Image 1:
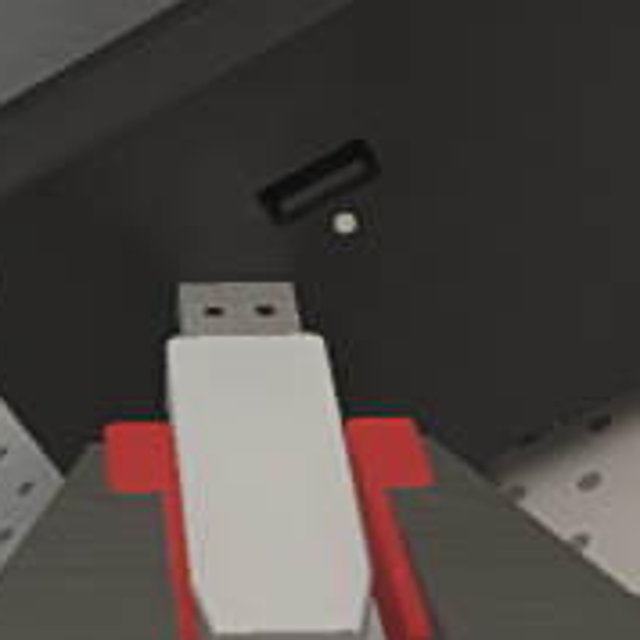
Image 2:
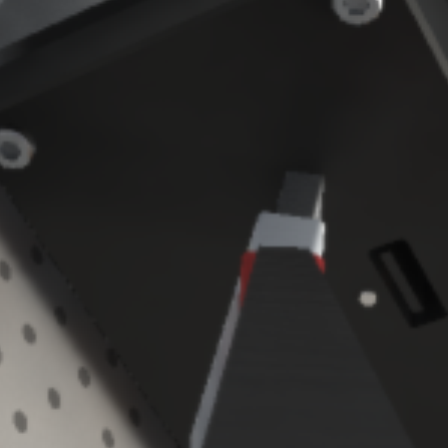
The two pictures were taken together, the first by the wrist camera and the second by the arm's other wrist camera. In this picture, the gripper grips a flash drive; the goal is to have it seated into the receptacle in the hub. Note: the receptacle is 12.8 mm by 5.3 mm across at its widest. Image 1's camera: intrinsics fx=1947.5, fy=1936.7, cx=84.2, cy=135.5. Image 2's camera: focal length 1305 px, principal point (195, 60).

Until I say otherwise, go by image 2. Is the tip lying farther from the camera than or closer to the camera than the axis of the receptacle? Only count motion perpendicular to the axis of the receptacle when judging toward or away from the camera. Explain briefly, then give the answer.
Image 2: tip at (302, 213), receptacle at (407, 284)
Image 1: tip at (235, 299), receptacle at (319, 183)
Let g be the gap along the axis, d the offset away from image 2's camera, and s the offset to the right in image 2
s ≈ -13.9 mm
In image 2 it looks -7.2 mm out along the axis: 0.59 g + 0.8 d + 0.06 s = -7.2
In image 1 it looks -11.8 mm across the axis (right is positive): 0.96 d + 0.29 s = -11.8
Solving: g = 0.2 mm, d = -8.1 mm
Answer: closer

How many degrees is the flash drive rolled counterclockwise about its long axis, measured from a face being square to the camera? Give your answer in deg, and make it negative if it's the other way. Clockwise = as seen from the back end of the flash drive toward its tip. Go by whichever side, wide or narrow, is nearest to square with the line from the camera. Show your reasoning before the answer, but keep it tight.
Across its tip, its midline runs from (283, 211) to (320, 216)
Square to the camera, that would run from (284, 209) to (320, 218)
So it's rolled about 8° counterclockwise
Answer: 8

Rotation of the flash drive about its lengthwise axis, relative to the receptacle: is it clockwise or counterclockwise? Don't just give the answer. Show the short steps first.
Across its tip, its midline runs from (283, 211) to (320, 216)
Matched to the receptacle, that would run from (286, 219) to (318, 208)
So it's rolled about 31° clockwise
Answer: clockwise
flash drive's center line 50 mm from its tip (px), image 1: (281, 626)
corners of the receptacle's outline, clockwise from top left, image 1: (253, 194), (361, 134), (386, 173), (278, 231)
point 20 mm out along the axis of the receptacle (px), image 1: (346, 284)
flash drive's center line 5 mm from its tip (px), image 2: (296, 236)
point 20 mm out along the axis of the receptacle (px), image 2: (400, 392)
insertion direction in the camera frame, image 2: [0.19, -0.45, 0.87]
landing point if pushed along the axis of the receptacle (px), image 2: (302, 212)
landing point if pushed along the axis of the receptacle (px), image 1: (234, 298)
